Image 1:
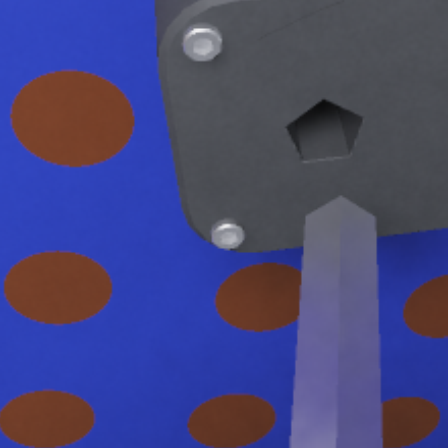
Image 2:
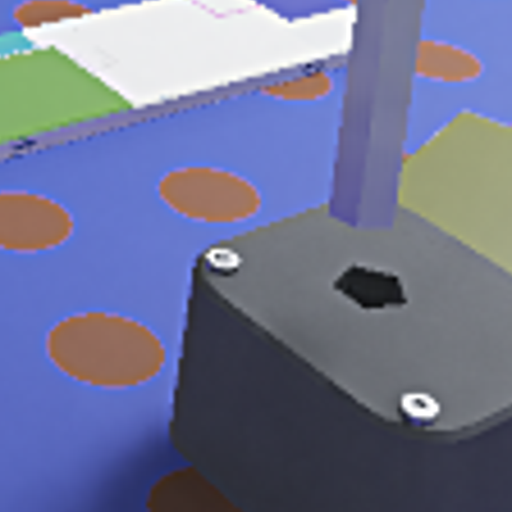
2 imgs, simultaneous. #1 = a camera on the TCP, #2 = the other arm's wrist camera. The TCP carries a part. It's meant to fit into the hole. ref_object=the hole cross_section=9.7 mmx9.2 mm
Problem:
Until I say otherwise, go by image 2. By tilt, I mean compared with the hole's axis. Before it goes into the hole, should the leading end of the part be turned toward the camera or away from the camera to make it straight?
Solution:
away

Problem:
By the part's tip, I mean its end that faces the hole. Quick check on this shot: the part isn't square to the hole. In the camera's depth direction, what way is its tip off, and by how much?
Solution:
Toward the camera, 11°

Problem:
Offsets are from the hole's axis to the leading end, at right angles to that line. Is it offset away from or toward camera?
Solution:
Toward

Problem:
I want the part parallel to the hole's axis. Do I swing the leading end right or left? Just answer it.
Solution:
Left

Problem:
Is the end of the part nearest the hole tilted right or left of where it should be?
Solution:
right

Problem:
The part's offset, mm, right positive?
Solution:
-2.8 mm

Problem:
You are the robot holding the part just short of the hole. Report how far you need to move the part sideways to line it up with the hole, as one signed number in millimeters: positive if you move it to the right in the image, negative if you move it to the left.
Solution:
+2.8 mm
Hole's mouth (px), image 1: x=325, y=133
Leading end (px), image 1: x=340, y=225
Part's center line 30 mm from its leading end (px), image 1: x=337, y=411
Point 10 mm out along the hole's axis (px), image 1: x=338, y=184
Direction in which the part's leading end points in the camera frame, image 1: [-0.01, -0.57, 0.82]
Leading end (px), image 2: x=361, y=217
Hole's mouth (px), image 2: x=370, y=287
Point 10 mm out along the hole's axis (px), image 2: x=383, y=224
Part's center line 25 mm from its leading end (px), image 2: x=387, y=32
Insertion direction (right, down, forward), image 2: [-0.06, 0.90, 0.43]
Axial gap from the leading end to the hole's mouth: 12.4 mm
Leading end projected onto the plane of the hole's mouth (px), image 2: x=346, y=296
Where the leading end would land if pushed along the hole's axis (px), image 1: x=325, y=160

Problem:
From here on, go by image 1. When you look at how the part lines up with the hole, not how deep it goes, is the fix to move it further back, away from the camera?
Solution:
No

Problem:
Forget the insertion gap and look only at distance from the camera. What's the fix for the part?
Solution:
Move it toward the camera.

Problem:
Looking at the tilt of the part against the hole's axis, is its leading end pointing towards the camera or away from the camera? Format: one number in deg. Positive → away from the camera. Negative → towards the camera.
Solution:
8

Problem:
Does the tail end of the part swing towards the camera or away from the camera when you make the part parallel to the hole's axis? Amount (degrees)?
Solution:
Away, 8°
